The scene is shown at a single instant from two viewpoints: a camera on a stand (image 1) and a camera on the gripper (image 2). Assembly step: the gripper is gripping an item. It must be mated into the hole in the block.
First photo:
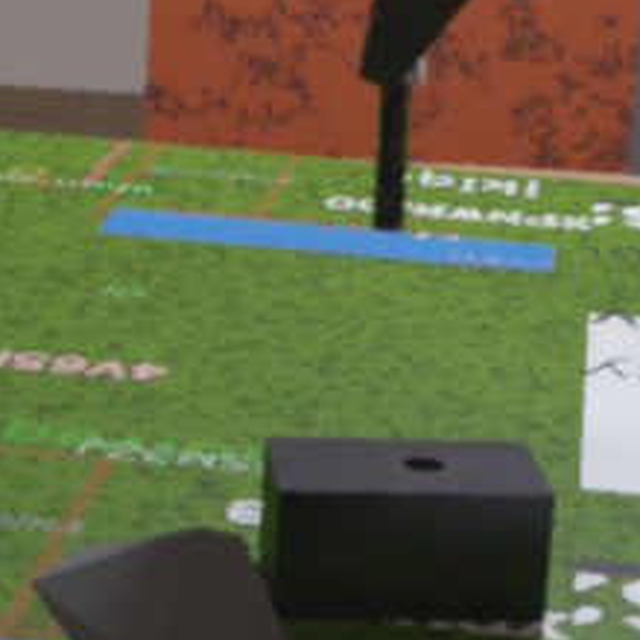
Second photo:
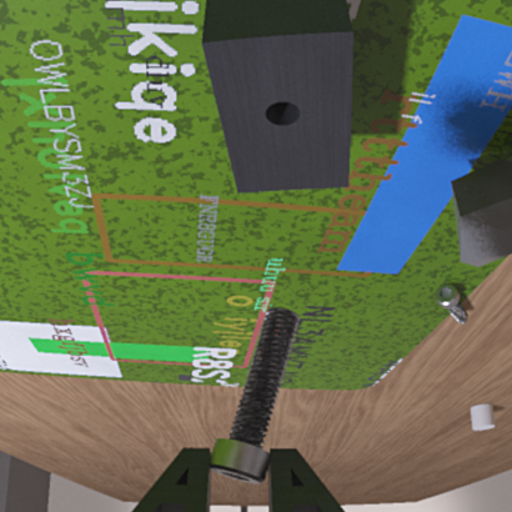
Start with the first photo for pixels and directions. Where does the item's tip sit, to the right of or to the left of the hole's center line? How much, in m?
left, 0.0087 m
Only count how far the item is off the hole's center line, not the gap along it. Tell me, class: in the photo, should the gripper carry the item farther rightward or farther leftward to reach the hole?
It should carry it farther rightward.
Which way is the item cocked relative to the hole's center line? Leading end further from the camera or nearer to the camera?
nearer
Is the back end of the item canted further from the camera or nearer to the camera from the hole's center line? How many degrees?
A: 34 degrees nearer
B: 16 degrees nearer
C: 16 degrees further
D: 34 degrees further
C
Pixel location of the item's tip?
[386, 232]
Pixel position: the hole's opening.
[423, 464]
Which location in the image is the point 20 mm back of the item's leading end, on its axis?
[393, 108]
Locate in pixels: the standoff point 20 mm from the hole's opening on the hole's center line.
[432, 348]
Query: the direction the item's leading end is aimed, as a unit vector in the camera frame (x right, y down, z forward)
[-0.06, 1.00, -0.02]
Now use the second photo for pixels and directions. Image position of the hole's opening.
[282, 113]
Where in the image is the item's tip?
[283, 313]
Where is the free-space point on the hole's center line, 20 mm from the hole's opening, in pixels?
[286, 194]
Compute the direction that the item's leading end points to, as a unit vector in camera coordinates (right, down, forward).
[0.29, -0.88, 0.38]
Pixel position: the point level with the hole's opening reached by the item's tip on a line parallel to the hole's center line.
[279, 142]
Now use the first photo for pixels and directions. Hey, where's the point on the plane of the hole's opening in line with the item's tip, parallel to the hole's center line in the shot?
[371, 460]
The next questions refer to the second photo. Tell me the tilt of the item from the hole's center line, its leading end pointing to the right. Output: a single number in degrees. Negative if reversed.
16
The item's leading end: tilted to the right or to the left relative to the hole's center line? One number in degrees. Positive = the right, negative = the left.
16
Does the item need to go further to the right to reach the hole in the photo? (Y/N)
Y
